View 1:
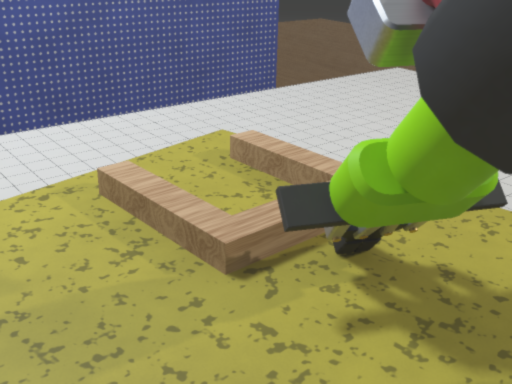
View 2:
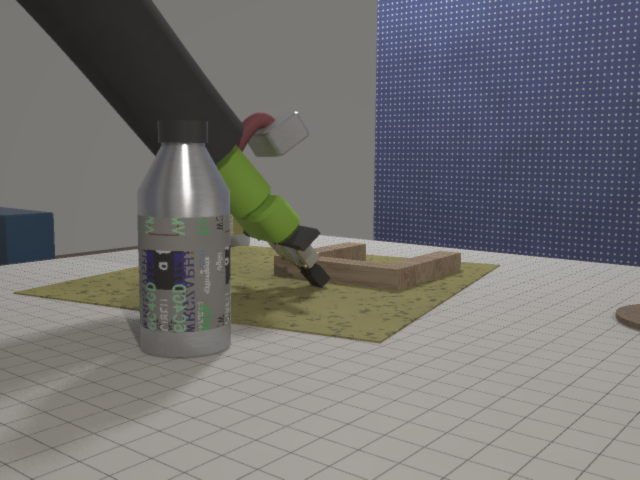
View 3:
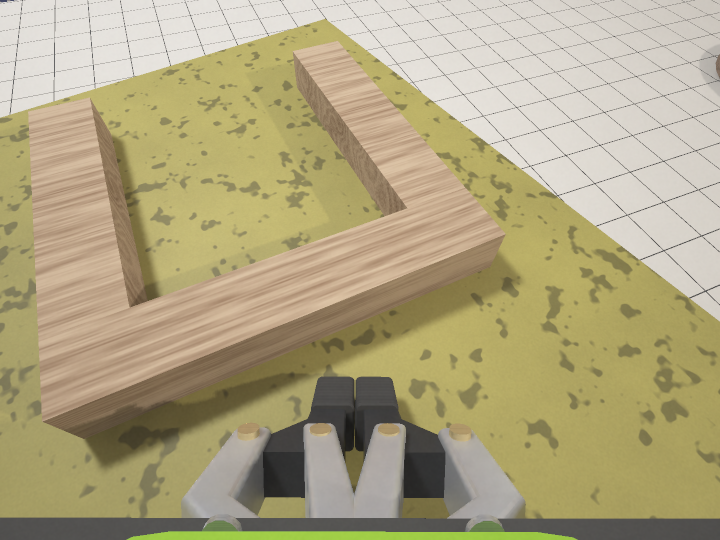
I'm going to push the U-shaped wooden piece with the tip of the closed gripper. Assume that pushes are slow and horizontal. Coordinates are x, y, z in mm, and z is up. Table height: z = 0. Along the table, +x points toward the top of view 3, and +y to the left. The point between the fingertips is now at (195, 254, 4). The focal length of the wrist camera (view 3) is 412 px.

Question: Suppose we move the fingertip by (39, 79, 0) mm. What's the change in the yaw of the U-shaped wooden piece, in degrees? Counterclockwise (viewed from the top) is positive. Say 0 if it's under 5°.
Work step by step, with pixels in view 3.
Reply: The push goes from (354, 397) to (124, 282).
In view 3, it goes mostly left.
The center of mass is at (257, 209). Projected to the push's height, it's at (259, 218).
The push's line passes below the center of mass.
Pushing left, below the center of mass, turns it clockwise.
Answer: -27
